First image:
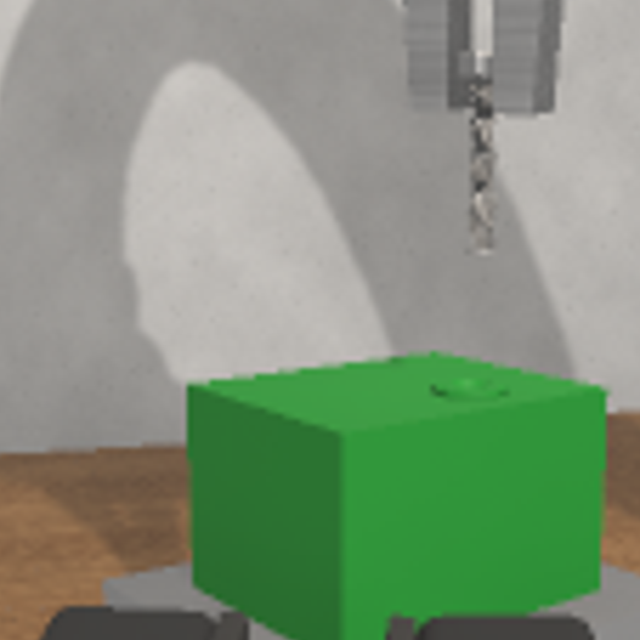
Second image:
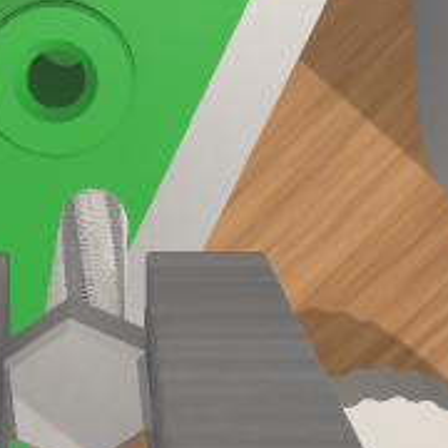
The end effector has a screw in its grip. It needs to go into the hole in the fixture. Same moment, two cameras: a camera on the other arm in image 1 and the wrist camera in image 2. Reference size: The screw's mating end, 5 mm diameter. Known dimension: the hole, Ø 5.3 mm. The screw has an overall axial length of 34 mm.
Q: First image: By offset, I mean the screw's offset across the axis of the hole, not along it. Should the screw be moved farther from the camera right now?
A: Yes
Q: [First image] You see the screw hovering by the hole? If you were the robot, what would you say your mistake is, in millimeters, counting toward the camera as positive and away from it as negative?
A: +6.6 mm
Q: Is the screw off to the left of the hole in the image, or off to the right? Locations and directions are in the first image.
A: It's off to the right.
